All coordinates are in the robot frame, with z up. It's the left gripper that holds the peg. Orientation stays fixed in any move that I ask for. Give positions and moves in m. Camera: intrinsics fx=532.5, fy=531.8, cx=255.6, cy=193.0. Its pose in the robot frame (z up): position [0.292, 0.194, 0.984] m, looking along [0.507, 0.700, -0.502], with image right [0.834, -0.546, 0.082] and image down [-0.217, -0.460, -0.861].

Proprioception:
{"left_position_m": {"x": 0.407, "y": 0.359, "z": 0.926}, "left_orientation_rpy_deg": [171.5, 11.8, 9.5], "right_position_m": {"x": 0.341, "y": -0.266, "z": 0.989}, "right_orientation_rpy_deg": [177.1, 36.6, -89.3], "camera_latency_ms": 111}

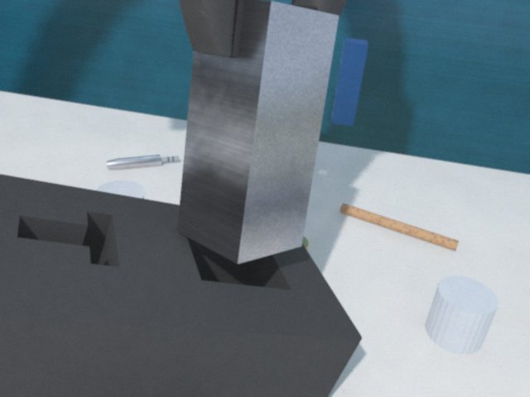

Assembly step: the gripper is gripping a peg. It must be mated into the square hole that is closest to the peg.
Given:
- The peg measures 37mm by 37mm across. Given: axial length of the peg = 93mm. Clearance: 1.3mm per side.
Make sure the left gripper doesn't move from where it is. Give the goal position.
{"x": 0.407, "y": 0.359, "z": 0.926}
